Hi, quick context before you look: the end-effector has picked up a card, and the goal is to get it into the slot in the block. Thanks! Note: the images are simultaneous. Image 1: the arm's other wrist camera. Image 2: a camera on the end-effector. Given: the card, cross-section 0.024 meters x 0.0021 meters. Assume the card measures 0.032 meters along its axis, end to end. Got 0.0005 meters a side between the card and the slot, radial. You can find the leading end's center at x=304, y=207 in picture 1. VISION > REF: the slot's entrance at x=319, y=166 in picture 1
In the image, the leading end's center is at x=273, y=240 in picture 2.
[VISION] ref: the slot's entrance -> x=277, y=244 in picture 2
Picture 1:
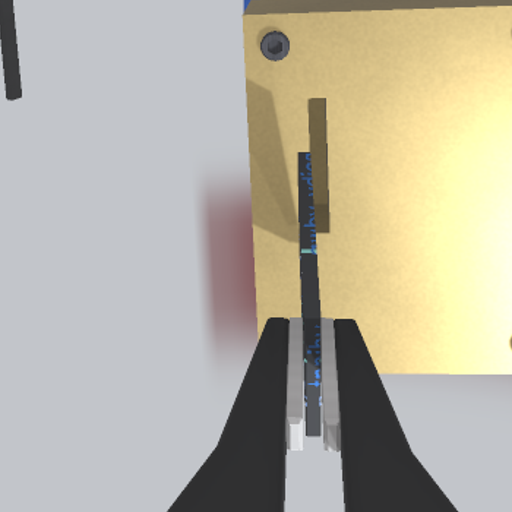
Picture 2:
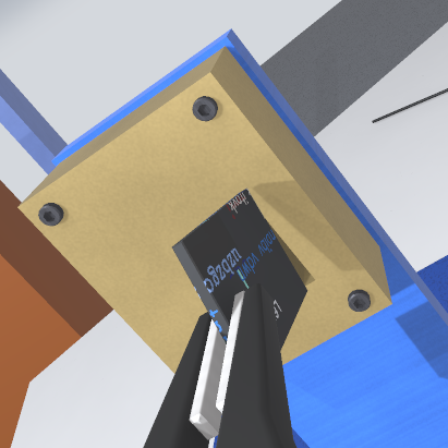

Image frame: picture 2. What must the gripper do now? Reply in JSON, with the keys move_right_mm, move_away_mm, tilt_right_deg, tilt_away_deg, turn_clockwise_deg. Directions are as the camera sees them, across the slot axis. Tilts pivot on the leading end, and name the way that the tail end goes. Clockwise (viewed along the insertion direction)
{"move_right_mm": 1.0, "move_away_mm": 5.4, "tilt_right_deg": 13, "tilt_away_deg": 14, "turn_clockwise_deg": -1}
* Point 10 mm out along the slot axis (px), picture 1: x=320, y=188
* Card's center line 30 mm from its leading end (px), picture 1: x=312, y=366
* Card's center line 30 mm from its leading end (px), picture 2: x=221, y=309
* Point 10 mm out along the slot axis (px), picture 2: x=275, y=274
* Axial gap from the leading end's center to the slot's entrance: 6.5 mm
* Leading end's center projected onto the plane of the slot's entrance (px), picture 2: x=274, y=222
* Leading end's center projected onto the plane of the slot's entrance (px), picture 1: x=304, y=192
